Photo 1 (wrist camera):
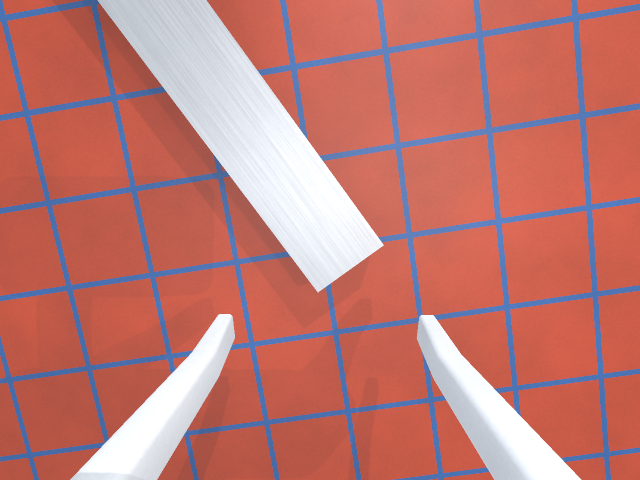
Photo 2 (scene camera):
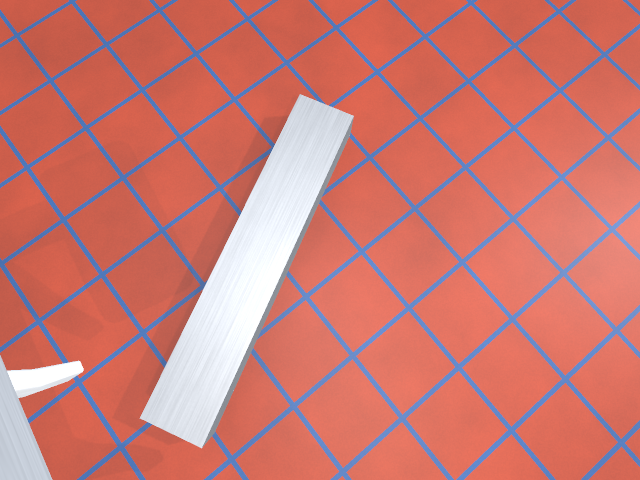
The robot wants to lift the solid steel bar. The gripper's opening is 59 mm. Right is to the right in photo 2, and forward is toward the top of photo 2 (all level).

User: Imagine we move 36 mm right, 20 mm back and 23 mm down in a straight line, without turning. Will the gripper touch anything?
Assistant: Yes.
